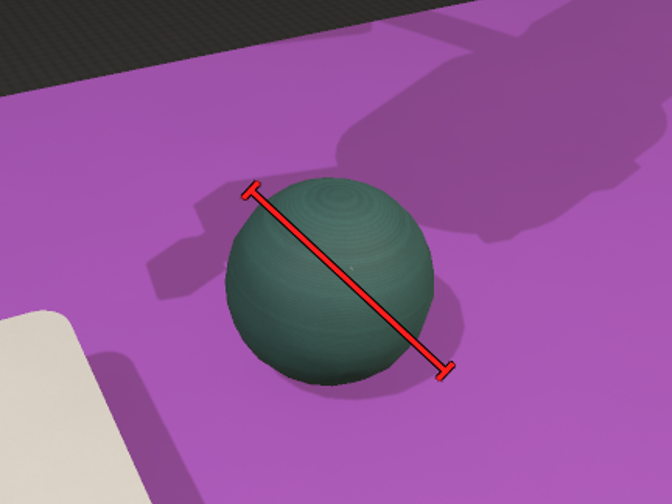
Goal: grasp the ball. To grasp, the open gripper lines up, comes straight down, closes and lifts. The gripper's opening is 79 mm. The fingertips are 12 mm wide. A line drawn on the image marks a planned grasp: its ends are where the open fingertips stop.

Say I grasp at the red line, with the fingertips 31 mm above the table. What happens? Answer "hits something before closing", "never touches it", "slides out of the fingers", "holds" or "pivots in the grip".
holds
